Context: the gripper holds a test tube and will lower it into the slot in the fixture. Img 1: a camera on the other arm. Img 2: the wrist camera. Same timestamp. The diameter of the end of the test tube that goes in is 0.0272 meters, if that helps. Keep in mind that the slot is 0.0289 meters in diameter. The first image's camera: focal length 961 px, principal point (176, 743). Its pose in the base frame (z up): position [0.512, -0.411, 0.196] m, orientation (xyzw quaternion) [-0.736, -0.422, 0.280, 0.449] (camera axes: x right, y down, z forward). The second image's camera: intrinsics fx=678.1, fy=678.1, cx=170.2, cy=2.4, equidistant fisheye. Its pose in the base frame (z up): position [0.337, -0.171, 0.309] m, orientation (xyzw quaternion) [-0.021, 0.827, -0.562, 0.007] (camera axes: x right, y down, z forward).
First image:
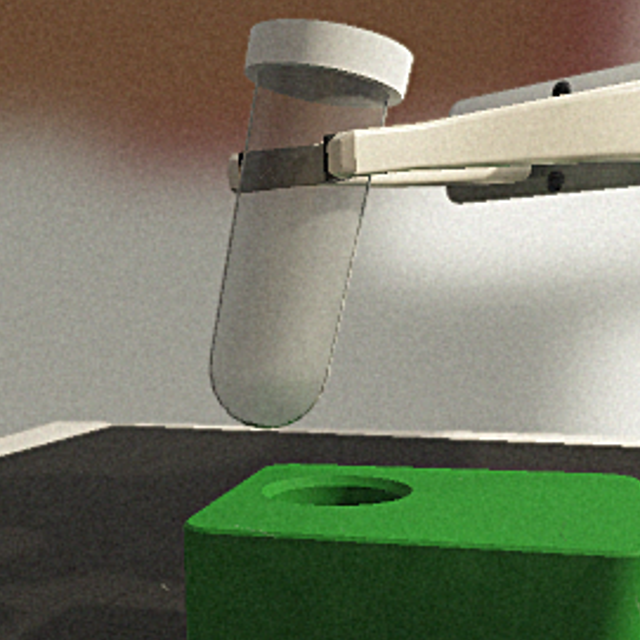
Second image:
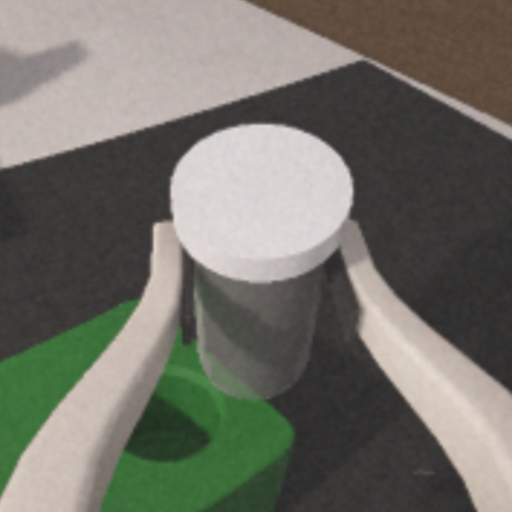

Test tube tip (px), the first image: (257, 427)
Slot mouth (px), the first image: (336, 489)
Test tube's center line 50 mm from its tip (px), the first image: (304, 182)
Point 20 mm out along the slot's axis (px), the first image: (340, 394)
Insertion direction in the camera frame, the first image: [0.03, 0.90, 0.44]
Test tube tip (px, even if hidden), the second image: (252, 370)
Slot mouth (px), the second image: (164, 411)
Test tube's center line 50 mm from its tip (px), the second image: (258, 262)
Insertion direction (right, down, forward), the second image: [-0.01, 0.93, 0.37]
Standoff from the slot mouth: 11.6 mm
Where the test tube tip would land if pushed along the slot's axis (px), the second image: (248, 395)
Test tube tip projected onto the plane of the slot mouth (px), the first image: (256, 477)
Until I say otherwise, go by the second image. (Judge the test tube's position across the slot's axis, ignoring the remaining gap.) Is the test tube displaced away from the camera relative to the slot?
Yes
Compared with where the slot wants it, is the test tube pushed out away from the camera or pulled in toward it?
Pushed out
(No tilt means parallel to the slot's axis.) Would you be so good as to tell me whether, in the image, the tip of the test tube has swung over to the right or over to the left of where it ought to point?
It has swung 3° over to the right.
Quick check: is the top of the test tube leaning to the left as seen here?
Yes.
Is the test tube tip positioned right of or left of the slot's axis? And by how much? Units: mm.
Right, 21.9 mm
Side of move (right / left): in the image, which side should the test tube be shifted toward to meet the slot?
Left
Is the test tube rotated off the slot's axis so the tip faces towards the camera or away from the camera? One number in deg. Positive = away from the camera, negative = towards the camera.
11
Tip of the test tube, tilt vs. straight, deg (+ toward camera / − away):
-11°
